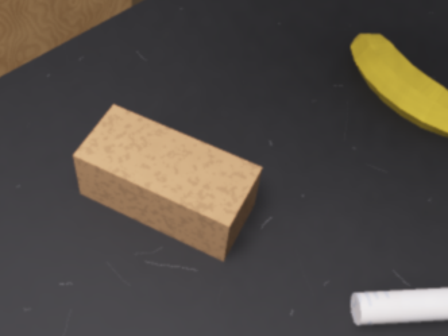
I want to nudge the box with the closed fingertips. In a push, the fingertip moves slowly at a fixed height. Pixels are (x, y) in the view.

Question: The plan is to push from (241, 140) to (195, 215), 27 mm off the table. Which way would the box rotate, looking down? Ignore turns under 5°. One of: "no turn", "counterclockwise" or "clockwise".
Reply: clockwise
